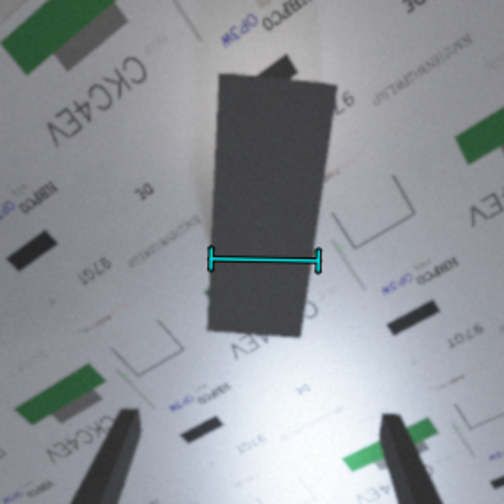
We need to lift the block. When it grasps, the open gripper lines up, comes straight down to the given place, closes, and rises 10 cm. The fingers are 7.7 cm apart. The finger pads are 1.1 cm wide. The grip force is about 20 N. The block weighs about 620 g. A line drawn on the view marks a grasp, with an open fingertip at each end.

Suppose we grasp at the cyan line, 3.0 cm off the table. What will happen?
It's held firmly, and lifts cleanly.
